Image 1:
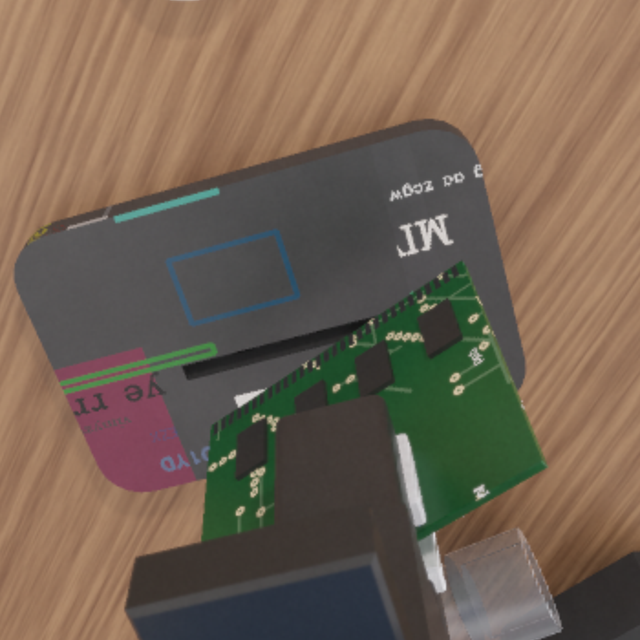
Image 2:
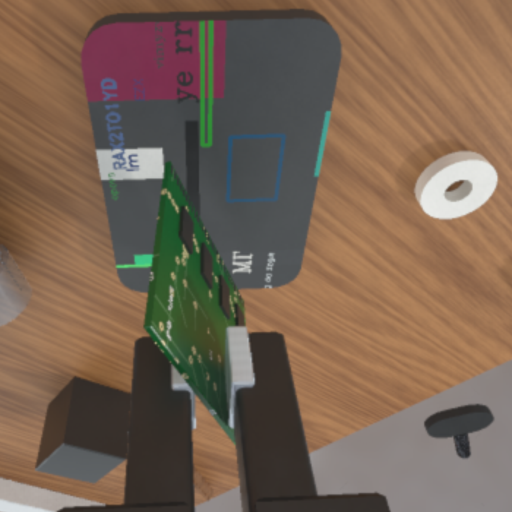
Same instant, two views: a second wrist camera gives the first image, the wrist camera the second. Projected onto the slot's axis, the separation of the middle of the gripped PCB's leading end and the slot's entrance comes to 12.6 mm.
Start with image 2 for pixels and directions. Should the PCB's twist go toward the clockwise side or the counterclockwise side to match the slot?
clockwise
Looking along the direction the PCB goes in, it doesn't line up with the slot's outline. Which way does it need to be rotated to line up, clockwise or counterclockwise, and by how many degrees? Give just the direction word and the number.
clockwise 22
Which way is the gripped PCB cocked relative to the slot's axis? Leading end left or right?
right
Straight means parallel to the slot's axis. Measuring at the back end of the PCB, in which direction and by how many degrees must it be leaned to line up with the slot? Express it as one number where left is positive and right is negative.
-4°
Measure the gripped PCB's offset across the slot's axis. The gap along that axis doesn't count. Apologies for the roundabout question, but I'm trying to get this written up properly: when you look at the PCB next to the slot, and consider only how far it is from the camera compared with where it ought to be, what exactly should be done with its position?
Move it closer to the camera
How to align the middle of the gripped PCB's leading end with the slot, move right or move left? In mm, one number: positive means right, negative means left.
-4
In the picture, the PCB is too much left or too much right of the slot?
Too much right
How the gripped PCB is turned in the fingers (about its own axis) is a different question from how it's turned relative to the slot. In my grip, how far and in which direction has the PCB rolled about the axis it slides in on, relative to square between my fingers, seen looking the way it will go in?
22° counterclockwise
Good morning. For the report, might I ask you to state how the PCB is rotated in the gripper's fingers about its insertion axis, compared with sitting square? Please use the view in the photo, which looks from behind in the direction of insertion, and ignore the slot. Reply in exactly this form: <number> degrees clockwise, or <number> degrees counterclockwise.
22 degrees counterclockwise
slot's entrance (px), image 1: [327, 336]
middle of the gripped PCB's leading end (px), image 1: [333, 348]
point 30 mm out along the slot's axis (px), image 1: [334, 422]
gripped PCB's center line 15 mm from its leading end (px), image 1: [338, 396]
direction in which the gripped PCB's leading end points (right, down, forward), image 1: [-0.02, -0.43, 0.90]
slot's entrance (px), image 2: [193, 209]
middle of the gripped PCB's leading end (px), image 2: [209, 240]
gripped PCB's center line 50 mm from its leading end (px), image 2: [208, 389]
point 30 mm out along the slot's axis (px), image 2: [197, 278]
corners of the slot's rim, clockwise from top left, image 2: [184, 121], [198, 120], [200, 277], [189, 277]
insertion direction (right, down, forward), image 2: [-0.04, -0.66, 0.75]
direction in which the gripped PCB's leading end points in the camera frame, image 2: [0.02, -0.66, 0.75]
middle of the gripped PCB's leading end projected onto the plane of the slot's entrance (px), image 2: [207, 214]
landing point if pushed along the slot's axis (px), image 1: [330, 316]
